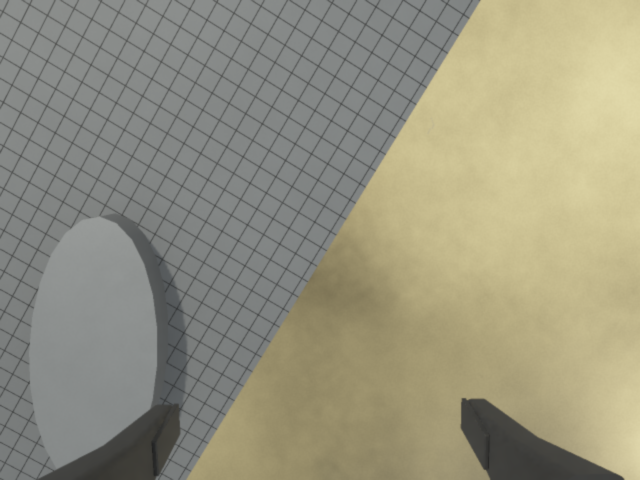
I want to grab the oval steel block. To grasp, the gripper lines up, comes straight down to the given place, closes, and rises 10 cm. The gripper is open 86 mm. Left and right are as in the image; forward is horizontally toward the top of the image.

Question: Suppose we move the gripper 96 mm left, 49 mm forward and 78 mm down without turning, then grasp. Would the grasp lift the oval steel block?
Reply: No.

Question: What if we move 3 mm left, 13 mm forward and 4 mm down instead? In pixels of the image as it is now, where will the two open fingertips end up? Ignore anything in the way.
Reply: (173, 373) and (450, 368)

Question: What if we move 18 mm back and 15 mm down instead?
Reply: (195, 447) and (447, 442)

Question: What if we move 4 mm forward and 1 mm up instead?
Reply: (178, 408) and (462, 403)

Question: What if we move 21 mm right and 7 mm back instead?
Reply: (247, 439) and (526, 434)

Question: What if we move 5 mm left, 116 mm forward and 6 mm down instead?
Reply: (154, 27) and (453, 23)

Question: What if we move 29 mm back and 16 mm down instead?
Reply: (195, 474) and (444, 469)
